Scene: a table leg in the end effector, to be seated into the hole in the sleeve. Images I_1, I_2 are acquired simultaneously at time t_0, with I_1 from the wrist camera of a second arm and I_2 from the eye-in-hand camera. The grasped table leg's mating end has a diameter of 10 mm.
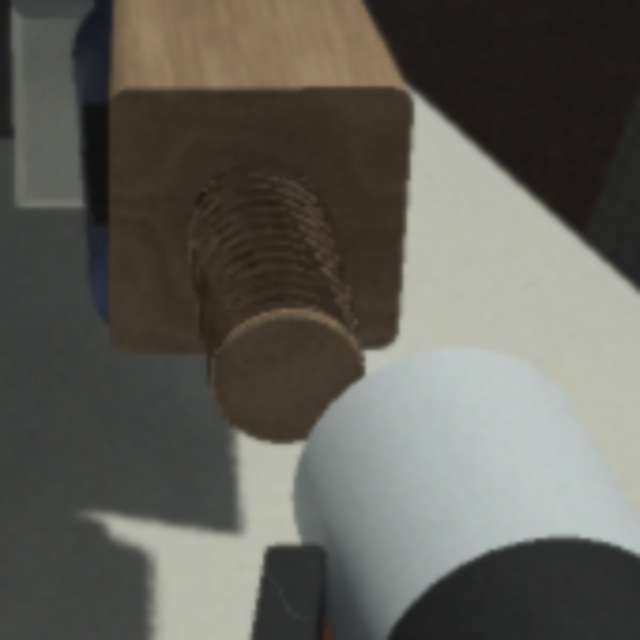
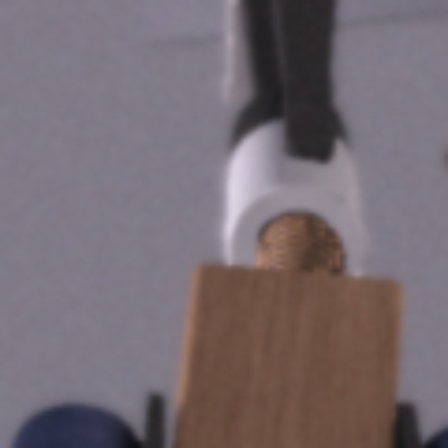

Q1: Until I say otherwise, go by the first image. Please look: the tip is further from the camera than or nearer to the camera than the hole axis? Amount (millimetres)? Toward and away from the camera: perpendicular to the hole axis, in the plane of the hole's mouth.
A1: nearer, 2.7 mm
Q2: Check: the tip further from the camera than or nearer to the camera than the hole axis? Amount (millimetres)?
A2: nearer, 2.7 mm
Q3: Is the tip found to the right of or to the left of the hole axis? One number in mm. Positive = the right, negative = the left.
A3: -6.0
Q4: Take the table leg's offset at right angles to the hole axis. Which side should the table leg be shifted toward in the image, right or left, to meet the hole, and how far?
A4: Right, 6.0 mm
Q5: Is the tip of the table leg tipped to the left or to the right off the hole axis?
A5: left
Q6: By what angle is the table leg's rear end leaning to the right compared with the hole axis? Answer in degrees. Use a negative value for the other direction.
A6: 6
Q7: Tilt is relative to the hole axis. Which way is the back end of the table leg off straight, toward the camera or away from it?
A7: Toward the camera, by 3°.
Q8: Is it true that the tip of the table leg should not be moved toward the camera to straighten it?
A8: No
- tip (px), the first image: [288, 380]
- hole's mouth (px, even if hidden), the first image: [441, 481]
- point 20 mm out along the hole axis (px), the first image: [370, 331]
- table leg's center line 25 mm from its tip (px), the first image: [253, 193]
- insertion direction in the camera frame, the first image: [0.22, 0.47, -0.85]
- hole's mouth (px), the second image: [296, 249]
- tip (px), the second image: [302, 251]
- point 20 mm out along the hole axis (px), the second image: [302, 333]
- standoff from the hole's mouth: 13.4 mm
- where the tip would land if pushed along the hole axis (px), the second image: [298, 200]
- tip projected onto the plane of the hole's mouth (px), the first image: [329, 486]
